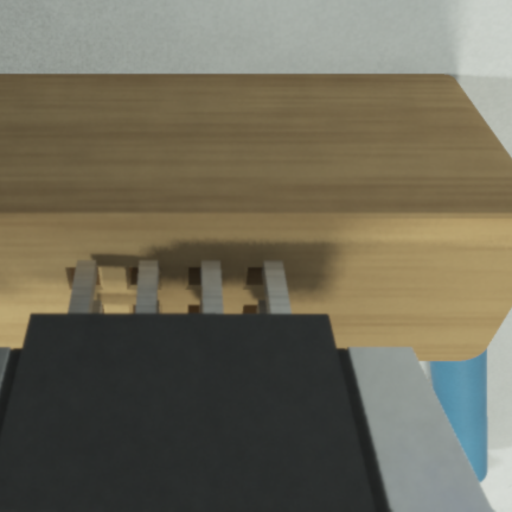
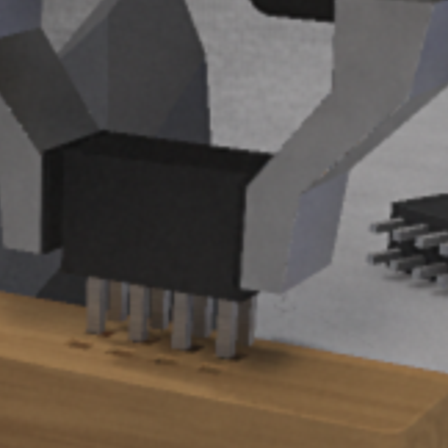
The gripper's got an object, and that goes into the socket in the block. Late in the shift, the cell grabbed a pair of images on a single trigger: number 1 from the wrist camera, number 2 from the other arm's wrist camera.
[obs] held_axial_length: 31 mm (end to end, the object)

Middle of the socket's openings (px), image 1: x=173, y=297
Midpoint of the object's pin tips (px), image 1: x=179, y=286
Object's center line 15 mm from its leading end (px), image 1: x=179, y=389
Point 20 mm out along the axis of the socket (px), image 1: x=171, y=436
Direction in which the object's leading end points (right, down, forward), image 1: [0.00, -0.65, 0.76]
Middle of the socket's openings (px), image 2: x=154, y=349
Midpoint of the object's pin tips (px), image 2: x=170, y=337
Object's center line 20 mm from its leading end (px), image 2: x=175, y=220
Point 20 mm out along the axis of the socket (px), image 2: x=159, y=232
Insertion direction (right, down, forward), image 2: [-0.03, 0.92, 0.39]
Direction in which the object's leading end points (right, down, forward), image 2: [-0.03, 0.92, 0.39]
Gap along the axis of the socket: 0.1 cm
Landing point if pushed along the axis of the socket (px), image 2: x=169, y=344
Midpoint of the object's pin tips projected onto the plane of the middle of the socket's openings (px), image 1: x=179, y=279
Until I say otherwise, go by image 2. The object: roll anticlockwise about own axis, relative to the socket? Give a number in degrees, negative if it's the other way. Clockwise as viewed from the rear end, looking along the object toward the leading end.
0
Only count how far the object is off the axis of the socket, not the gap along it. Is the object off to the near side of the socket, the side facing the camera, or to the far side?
far
